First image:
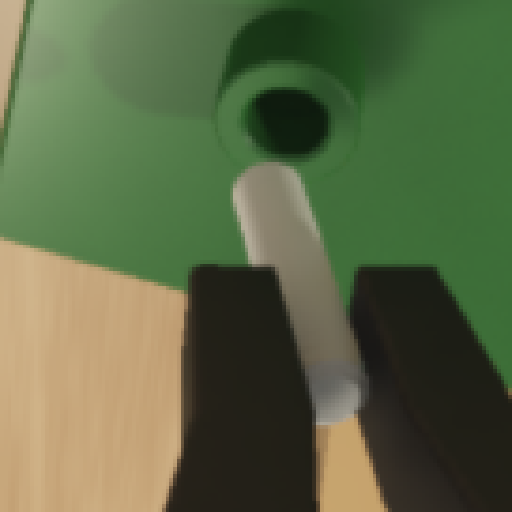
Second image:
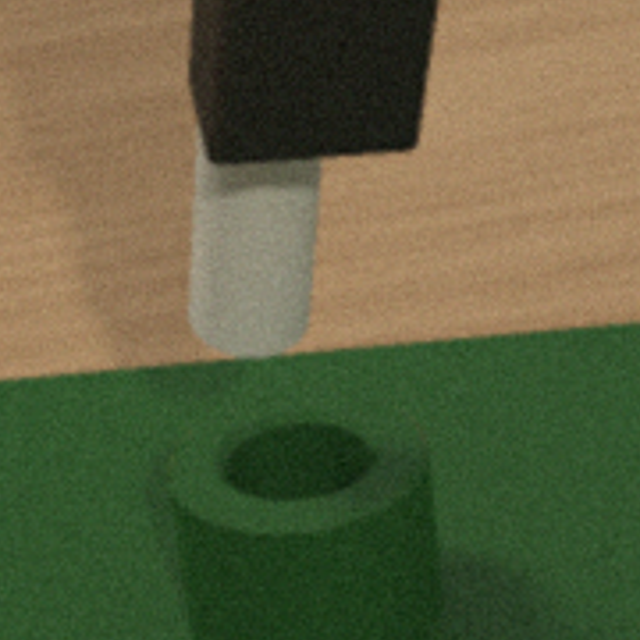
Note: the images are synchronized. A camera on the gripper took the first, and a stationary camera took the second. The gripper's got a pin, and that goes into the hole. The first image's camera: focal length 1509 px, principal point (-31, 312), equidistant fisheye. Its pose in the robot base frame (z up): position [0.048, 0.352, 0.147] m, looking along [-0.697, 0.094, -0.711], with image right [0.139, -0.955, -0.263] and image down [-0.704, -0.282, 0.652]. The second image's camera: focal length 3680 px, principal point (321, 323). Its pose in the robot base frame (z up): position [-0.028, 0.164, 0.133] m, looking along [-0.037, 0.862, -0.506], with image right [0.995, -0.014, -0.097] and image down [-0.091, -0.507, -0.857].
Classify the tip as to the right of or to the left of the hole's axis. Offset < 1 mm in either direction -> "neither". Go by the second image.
Left
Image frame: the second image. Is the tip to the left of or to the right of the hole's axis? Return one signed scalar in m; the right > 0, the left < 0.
-0.0019
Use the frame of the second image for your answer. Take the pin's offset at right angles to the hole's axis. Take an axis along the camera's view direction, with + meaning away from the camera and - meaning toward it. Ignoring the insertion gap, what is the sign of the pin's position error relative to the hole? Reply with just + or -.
+
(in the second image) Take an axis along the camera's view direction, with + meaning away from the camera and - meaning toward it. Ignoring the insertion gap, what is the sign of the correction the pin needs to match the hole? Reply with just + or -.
-
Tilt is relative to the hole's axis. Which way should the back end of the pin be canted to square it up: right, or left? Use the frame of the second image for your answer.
It should be canted left.
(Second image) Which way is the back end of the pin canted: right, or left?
It's canted right.
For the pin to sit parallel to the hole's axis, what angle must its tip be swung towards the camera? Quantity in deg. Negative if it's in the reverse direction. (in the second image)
+15
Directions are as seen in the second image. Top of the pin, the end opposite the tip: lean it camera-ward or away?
Away
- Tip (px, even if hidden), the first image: (266, 186)
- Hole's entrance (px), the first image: (286, 125)
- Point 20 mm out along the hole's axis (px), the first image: (263, 249)
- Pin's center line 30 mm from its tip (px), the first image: (324, 380)
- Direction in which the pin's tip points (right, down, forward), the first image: [0.00, -0.59, 0.81]
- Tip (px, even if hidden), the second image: (248, 327)
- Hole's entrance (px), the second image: (297, 454)
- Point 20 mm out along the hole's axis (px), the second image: (260, 145)
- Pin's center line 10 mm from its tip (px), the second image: (257, 196)
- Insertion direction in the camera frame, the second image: [0.10, 0.86, 0.51]
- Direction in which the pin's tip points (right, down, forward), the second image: [-0.06, 0.71, 0.70]
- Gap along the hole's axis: 0.0083 m
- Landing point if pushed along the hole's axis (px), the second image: (264, 451)
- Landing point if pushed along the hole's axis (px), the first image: (275, 138)
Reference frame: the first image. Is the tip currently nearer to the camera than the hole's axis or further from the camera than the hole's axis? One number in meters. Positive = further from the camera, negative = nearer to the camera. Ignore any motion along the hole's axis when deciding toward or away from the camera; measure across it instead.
+0.0018
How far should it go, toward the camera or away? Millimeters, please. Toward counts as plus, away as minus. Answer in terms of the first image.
+1.8 mm
